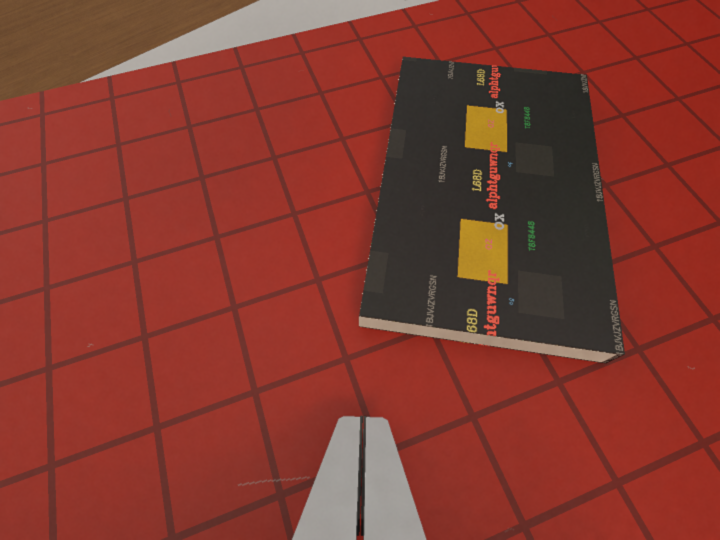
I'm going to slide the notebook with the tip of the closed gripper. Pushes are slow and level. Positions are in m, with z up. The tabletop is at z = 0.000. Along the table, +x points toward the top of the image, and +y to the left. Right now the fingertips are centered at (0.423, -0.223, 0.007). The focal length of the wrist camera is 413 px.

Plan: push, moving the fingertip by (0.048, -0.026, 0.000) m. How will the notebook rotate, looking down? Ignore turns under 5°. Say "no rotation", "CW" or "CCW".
no rotation
